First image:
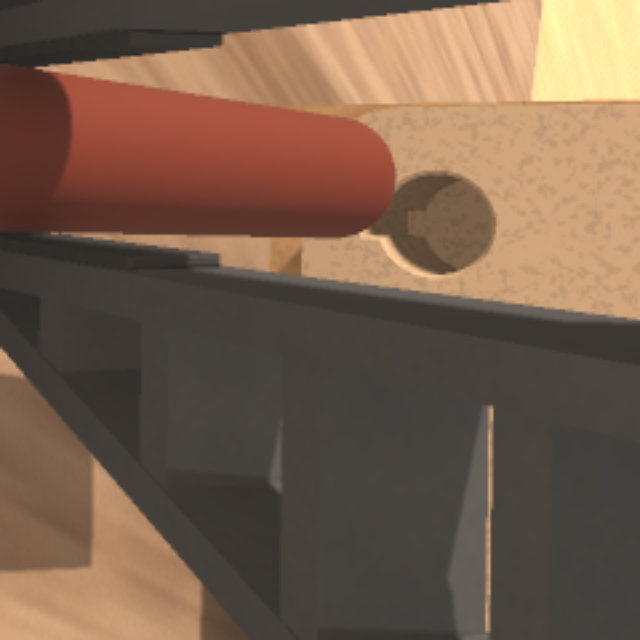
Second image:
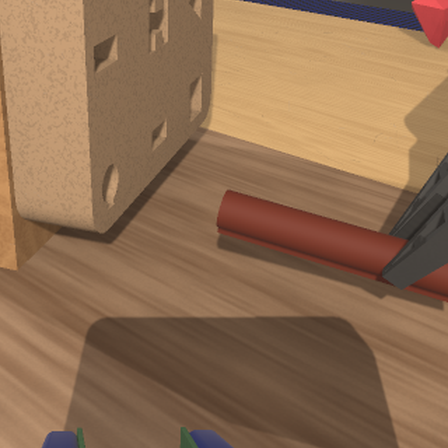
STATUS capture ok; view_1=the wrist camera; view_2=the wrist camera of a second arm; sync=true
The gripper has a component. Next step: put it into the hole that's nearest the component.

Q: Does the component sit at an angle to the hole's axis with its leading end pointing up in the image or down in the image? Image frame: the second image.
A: Up

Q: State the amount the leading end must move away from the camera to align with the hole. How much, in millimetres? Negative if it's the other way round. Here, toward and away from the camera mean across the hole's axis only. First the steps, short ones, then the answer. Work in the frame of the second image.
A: The second image: leading end at (222,208), hole at (110,183)
The first image: leading end at (333,177), hole at (435,224)
Let g be the gap along the axis, d the offset away from the second image's camera, and s the offset downward in the second image
s ≈ 2.1 mm
In the second image it looks 36.0 mm out along the axis: 0.93 g + 0.37 d = 36.0
In the first image it looks -4.5 mm across the axis (down is positive): 0.88 d - 0.48 s = -4.5
Solving: g = 40.3 mm, d = -4.0 mm
Final answer: 4.0

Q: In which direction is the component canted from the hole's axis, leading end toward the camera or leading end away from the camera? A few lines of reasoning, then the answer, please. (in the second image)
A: If it were straight, the component would be seen about 77° from end-on
It's seen about 81° from end-on
Its tail end leans 81 - 77 = 4° away from the camera, so its leading end points toward the camera
Final answer: Toward
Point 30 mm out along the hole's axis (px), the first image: (363,222)
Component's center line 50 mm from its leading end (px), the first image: (32,150)
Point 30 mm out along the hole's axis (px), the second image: (195,197)
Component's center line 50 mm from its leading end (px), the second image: (386,255)
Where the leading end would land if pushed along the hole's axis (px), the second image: (105,189)
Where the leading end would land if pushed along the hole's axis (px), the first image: (436,188)
